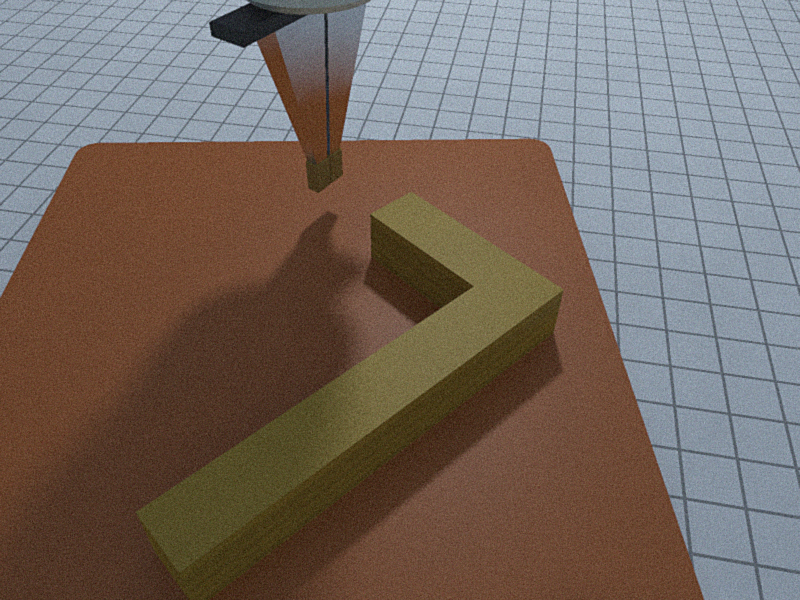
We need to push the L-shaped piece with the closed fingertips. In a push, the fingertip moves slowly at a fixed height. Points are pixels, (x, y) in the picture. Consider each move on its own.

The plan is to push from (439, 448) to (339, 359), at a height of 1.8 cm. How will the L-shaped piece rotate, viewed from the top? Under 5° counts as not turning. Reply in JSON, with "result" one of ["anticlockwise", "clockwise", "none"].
{"result": "clockwise"}

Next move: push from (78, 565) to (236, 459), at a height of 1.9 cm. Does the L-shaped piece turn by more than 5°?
No

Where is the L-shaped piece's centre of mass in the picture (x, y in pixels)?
(398, 360)

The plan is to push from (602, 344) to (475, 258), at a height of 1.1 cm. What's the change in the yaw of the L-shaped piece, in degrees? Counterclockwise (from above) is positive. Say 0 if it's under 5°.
23

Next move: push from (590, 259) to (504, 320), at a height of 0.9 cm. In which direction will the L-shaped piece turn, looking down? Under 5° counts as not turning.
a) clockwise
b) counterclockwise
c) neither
c

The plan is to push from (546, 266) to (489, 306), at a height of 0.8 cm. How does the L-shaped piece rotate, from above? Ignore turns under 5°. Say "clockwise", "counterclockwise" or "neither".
neither
